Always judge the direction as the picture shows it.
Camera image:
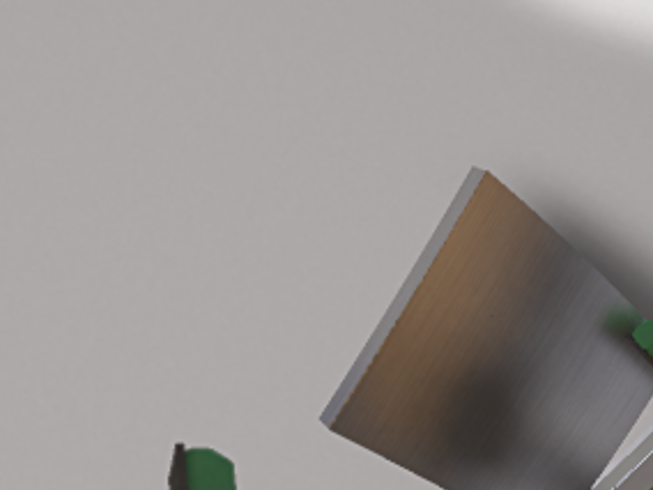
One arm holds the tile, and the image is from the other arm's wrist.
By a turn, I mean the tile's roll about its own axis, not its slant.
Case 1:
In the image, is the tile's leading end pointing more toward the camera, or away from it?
toward

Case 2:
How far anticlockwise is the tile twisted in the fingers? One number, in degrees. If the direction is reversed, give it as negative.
15

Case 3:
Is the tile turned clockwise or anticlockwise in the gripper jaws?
anticlockwise
